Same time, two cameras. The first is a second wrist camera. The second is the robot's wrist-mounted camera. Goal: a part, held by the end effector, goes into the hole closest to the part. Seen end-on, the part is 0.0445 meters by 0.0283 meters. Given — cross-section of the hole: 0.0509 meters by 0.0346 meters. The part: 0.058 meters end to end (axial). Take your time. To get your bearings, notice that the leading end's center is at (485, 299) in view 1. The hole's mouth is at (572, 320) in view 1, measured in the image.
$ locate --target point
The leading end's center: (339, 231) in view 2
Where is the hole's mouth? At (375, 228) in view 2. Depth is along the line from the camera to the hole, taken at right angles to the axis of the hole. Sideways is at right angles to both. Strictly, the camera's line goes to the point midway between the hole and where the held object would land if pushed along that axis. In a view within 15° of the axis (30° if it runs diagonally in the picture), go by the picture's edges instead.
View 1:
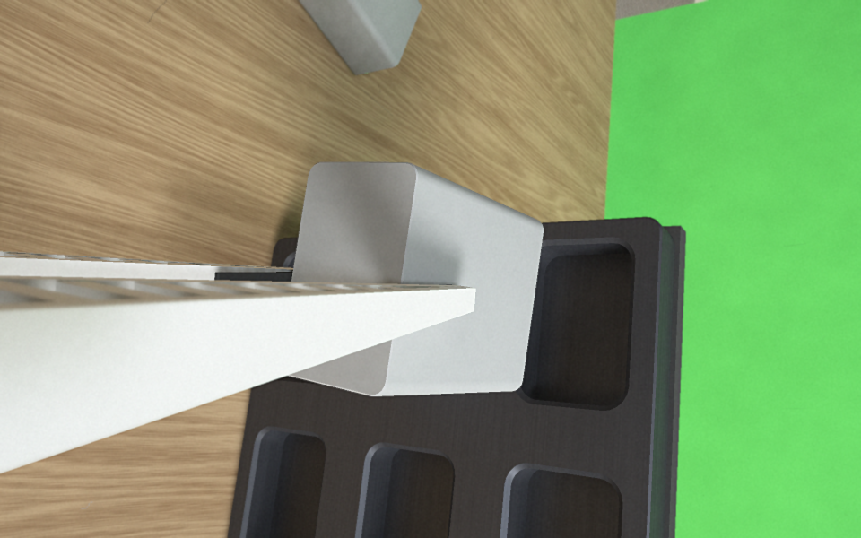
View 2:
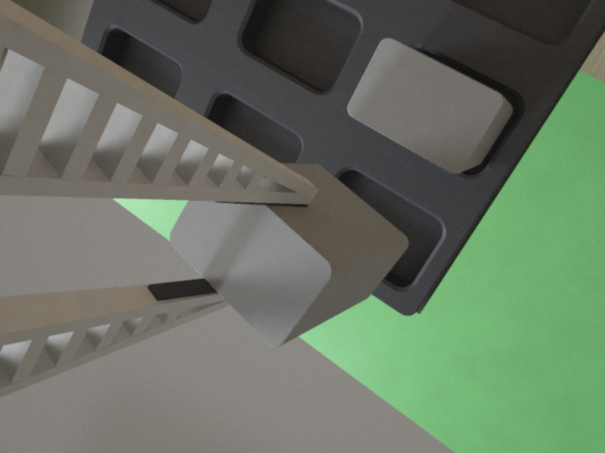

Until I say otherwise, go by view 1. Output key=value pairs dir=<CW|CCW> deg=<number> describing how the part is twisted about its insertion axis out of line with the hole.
dir=CW deg=6
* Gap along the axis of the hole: 47 mm
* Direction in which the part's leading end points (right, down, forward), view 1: [0.54, 0.13, 0.83]
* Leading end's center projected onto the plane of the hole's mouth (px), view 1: (554, 328)

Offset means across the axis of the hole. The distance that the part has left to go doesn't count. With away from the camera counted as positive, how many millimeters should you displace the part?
-5 mm

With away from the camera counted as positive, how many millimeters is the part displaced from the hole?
5 mm
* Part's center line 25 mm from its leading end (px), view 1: (434, 289)

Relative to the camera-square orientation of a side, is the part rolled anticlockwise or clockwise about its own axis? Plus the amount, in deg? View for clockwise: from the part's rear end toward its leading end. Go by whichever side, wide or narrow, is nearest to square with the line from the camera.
3 deg anticlockwise
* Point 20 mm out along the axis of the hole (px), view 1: (547, 309)
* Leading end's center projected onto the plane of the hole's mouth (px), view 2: (376, 213)
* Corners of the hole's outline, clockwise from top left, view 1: (528, 245), (631, 240), (622, 407), (516, 397)
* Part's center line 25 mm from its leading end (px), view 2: (304, 239)
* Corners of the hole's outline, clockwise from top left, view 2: (344, 164), (448, 226), (405, 294), (309, 231)
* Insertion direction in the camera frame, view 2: [0.40, -0.15, 0.90]
